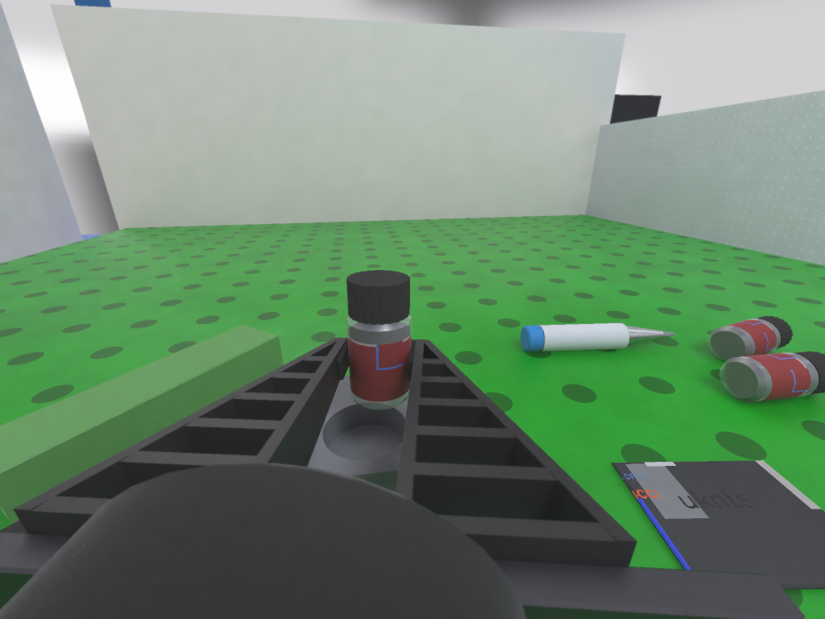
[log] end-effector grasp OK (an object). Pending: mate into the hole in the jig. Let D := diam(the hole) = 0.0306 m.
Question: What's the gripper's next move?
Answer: Shift the object 6 mm left. Then slide it straight in.
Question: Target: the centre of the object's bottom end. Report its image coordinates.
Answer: [380, 395]
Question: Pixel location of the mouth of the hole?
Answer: [365, 428]
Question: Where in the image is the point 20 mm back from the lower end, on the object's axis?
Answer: [379, 345]
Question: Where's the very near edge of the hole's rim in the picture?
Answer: [366, 459]
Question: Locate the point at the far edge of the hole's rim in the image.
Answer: [364, 402]
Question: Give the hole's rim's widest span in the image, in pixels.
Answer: 85
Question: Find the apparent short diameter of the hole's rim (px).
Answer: 56
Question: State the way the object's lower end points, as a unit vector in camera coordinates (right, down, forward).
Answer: [-0.01, 0.94, 0.35]
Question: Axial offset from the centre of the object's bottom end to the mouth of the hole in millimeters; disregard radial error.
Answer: 12 mm
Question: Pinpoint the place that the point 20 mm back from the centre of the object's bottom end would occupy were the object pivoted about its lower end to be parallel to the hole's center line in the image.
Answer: [378, 346]
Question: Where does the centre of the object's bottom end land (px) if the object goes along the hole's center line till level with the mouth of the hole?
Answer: [382, 422]
